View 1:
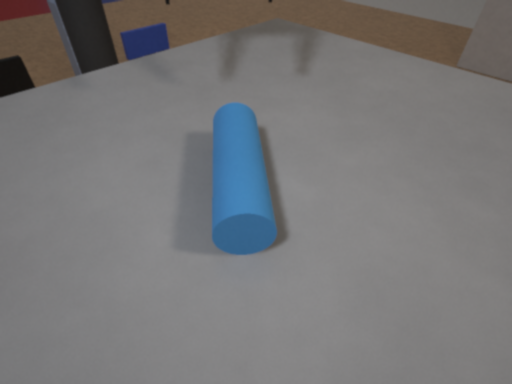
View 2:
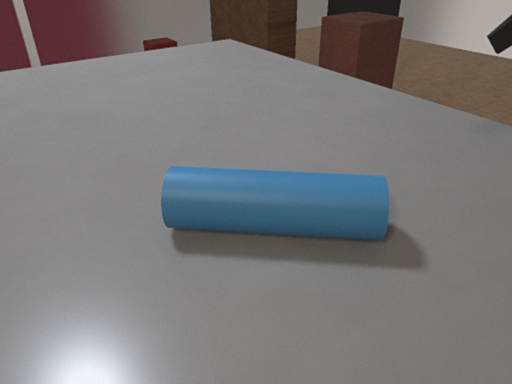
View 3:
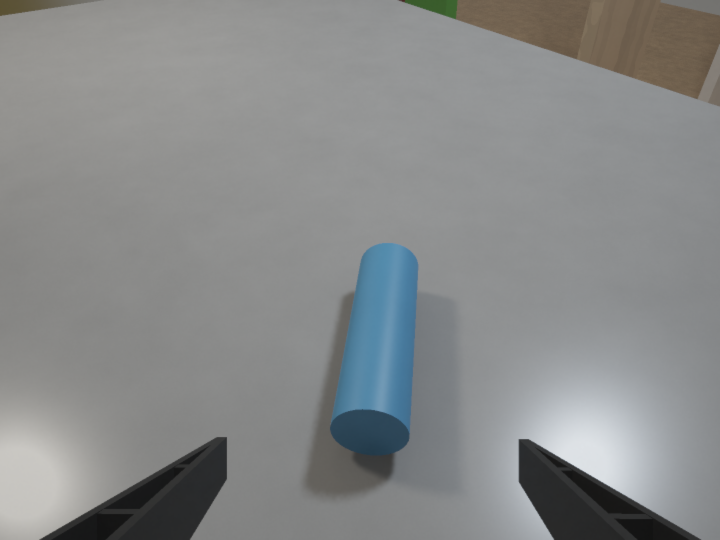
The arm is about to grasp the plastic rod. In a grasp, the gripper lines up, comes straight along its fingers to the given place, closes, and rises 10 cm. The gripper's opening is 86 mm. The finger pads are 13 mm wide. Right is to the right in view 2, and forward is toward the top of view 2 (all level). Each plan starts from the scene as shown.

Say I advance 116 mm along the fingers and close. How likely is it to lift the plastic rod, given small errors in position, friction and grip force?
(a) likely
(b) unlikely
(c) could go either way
a

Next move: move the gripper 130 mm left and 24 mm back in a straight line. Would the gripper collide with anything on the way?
No

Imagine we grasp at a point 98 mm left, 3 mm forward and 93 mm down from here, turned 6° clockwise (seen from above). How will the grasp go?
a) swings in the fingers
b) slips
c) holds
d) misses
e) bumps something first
c

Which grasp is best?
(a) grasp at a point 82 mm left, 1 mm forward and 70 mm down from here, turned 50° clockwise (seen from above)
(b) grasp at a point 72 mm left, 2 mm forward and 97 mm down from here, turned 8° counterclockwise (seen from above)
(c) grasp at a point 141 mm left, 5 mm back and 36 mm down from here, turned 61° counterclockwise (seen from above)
(b)

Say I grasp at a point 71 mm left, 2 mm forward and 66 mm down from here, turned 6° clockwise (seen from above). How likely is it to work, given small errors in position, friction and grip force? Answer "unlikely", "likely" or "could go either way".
unlikely
